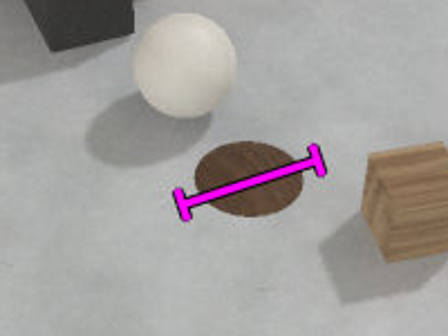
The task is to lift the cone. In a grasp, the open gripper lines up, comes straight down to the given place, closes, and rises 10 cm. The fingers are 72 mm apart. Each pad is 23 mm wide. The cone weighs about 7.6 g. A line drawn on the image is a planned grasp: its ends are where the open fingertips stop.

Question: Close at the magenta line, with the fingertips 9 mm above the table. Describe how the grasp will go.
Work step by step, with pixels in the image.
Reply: Open fingertips: (182, 204) and (317, 160)
Way in: clear.
The fingers overlap it by 6 mm from their tips.
They meet a corner or a slope.
That's too steep for friction to hold.
Answer: It slips out of the fingers as they lift.
